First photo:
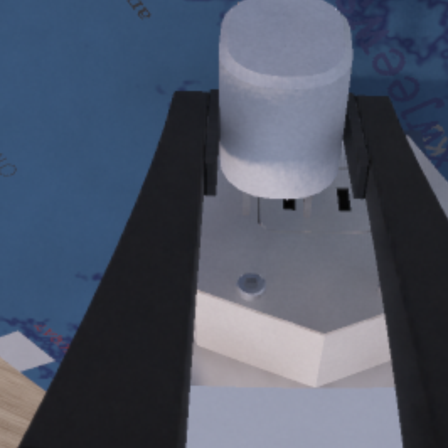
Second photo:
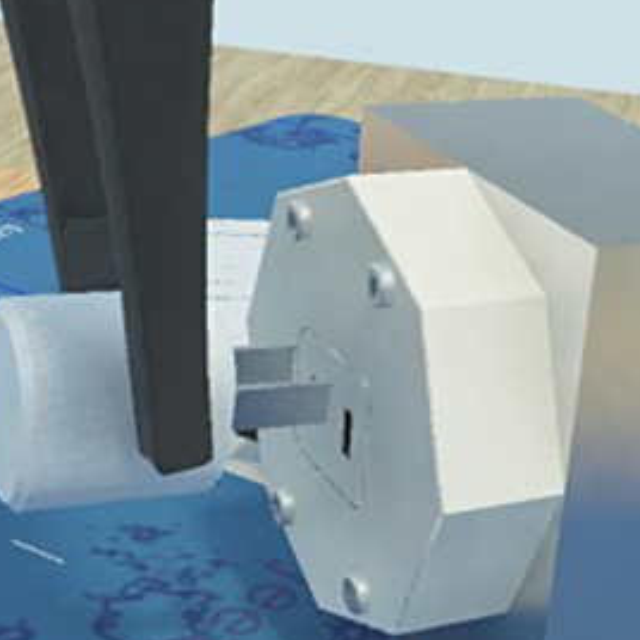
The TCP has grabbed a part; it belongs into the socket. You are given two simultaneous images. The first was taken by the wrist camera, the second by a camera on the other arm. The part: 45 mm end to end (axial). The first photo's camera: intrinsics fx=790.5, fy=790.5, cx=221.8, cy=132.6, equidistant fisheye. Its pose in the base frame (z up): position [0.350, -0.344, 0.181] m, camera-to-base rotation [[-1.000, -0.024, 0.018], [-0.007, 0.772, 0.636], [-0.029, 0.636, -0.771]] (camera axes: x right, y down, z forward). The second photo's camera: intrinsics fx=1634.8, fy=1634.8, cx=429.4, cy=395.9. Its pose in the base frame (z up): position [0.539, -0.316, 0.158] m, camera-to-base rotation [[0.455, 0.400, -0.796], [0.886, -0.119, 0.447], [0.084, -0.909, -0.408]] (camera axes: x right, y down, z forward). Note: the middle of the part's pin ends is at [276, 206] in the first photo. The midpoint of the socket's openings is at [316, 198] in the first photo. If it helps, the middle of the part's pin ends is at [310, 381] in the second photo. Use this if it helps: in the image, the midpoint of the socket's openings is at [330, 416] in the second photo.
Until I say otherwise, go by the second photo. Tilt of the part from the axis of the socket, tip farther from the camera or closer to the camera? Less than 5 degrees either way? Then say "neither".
neither
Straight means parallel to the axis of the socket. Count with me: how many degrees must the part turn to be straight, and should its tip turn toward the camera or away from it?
2 degrees, toward the camera.
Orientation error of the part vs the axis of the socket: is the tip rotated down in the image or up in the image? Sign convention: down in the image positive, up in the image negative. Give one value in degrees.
2
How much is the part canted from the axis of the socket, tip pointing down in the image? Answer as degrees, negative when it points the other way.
2
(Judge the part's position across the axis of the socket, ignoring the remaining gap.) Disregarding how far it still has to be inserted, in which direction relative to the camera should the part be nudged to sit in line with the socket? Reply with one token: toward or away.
away
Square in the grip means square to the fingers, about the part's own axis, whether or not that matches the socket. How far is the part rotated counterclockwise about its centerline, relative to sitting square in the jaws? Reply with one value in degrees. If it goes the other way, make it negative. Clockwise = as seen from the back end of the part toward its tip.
-2
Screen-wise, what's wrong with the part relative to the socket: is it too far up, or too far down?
It's too far up on the screen.
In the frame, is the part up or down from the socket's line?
It's up from the line in the frame.
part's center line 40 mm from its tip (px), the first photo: [285, 55]
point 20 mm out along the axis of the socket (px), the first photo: [324, 131]
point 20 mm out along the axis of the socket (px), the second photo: [208, 432]
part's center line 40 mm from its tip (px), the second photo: [37, 402]
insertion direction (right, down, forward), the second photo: [0.89, -0.12, 0.45]
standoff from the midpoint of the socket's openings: 8 mm
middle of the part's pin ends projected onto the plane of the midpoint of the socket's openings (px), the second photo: [362, 375]
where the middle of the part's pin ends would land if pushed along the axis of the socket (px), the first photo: [274, 233]
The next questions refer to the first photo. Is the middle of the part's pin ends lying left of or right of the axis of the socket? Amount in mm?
left, 9 mm
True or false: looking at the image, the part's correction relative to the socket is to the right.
True
